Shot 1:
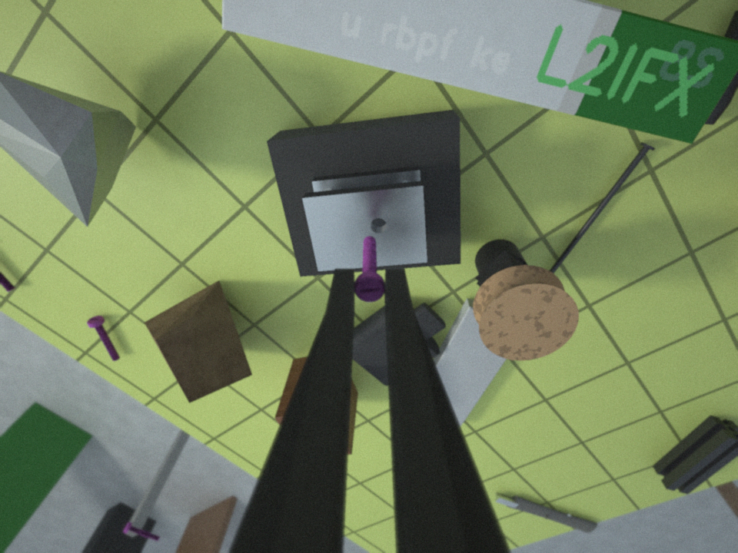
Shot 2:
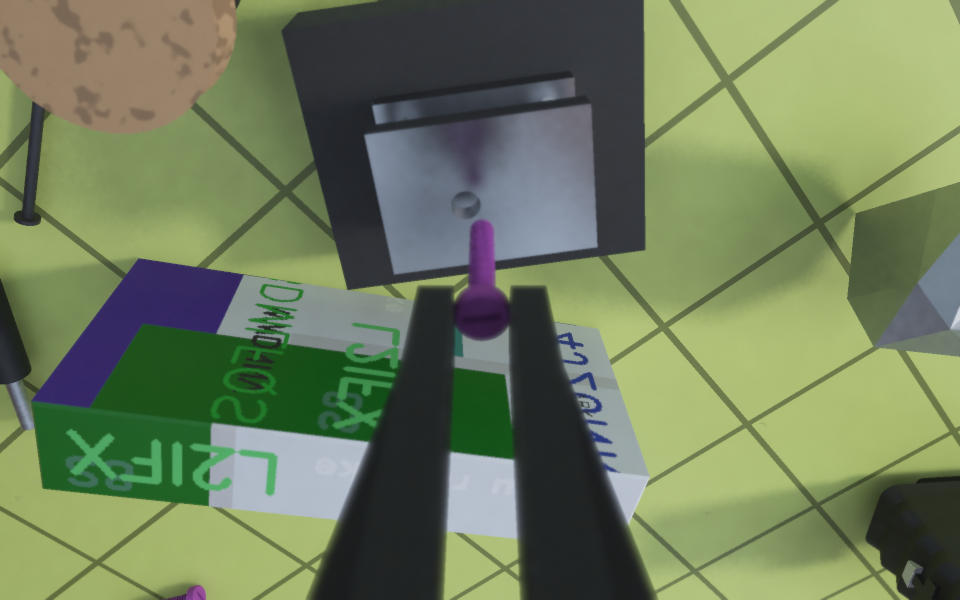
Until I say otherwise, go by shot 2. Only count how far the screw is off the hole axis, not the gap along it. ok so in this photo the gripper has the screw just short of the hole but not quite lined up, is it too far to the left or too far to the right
too far to the right
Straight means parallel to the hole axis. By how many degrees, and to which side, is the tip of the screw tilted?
3° to the right
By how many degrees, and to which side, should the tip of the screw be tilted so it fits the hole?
3° to the left
